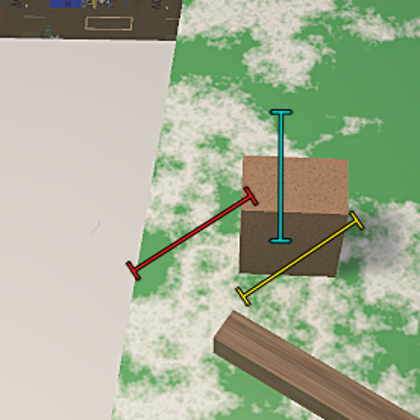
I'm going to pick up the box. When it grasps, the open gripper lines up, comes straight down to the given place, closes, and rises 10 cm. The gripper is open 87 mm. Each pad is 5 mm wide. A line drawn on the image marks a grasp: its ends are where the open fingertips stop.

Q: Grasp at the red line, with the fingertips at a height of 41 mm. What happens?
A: A finger hits the box on the way in.
